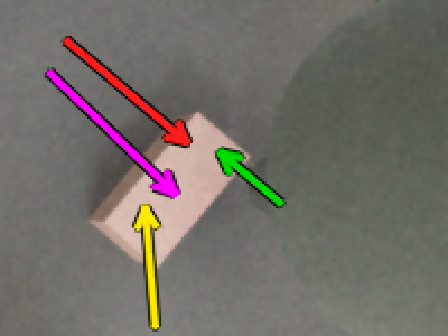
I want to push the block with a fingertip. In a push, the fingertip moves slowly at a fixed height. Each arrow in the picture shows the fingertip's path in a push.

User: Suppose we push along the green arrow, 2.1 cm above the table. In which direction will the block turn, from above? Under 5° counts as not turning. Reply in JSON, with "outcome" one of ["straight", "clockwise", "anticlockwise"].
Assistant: {"outcome": "anticlockwise"}
